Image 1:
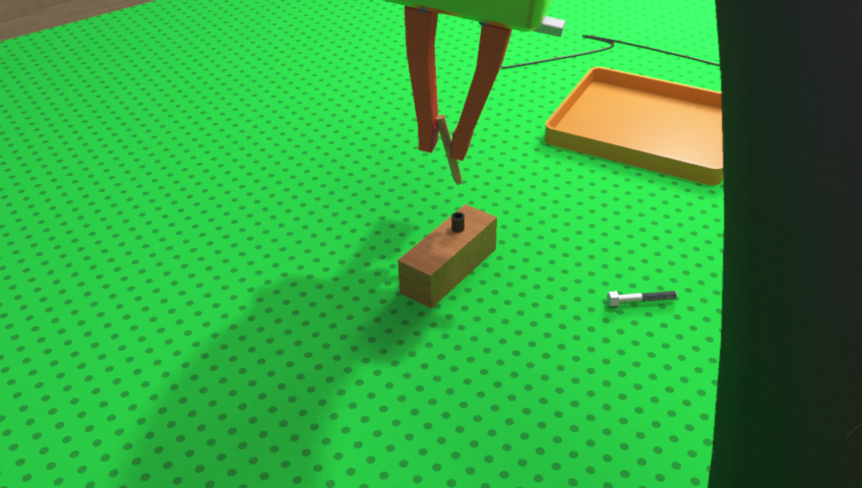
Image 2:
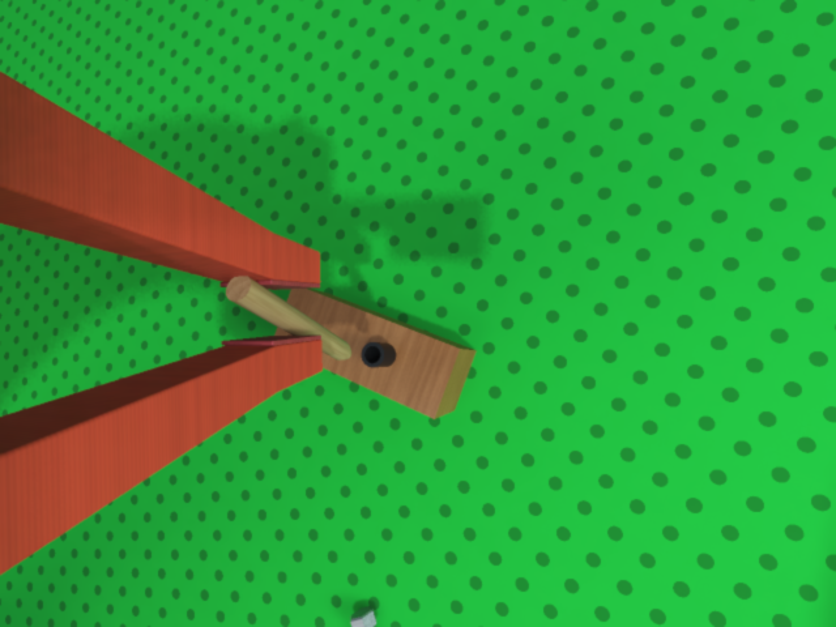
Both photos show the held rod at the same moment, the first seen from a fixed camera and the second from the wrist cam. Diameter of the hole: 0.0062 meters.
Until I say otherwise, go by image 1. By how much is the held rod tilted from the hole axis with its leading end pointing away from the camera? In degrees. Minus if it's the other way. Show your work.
If it were straight, the held rod would be seen about 56° from end-on
It's seen about 62° from end-on
Its rear end leans 62 - 56 = 6° away from the camera, so its leading end points towards the camera
Final answer: -6

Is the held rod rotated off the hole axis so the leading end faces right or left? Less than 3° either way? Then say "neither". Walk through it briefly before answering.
Leading end at [459, 183]
30 mm back along its center line: [447, 143]
If it were straight, that would be at [459, 143]
The difference has a component of 11.6 px left
At about 1.59 px/mm, that's 11.6 / 1.59 = 7.3 mm
Its rear end leans asin(7.3 / 30) = 14° that way, so its leading end points right
Final answer: right

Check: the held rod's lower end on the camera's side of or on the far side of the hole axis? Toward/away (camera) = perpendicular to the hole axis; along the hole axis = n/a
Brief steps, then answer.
Image 1: leading end at [459, 183], hole at [458, 215]
Image 2: leading end at [346, 353], hole at [372, 354]
Let g be the gap along the axis, d the offset away from image 1's camera, and s the offset to the right in image 1
s ≈ 0.7 mm
In image 1 it looks 21.0 mm out along the axis: 0.8 g + 0.59 d = 21.0
In image 2 it looks 7.8 mm out along the axis: 0.43 g - 0.87 d - 0.25 s = 7.8
Solving: g = 24.2 mm, d = 2.8 mm
Final answer: far side
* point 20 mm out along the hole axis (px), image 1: [457, 190]
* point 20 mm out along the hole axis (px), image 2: [344, 353]
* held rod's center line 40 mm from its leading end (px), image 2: [264, 303]
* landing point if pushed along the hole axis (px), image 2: [379, 354]
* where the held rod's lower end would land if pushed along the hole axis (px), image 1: [459, 213]
